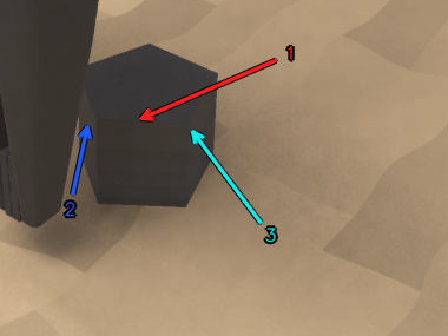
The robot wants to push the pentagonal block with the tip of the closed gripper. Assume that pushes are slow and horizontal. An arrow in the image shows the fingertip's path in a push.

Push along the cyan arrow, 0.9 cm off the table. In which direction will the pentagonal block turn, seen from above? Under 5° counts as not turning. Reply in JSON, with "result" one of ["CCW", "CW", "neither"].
{"result": "CCW"}
